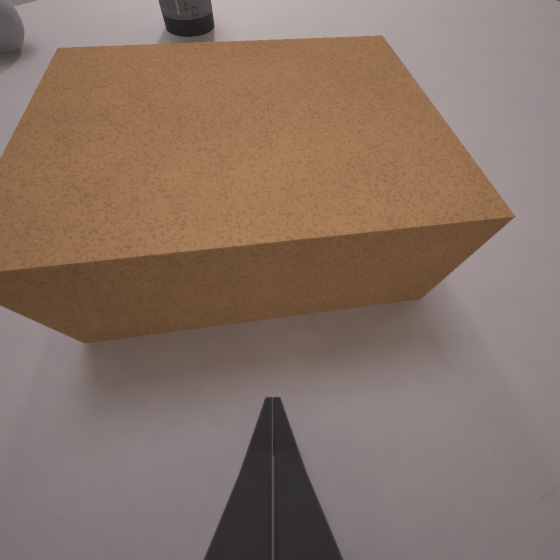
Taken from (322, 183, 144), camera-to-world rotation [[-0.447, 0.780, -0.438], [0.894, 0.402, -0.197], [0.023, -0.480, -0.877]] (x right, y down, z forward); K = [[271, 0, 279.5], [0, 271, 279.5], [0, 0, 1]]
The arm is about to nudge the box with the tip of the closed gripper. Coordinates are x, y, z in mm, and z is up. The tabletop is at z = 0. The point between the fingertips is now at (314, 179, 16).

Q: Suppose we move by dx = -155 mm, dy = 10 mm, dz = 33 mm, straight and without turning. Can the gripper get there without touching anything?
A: No.

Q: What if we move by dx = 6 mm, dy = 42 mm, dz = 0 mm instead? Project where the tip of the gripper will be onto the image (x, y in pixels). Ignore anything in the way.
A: (361, 473)

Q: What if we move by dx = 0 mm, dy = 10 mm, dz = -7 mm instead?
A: (292, 416)
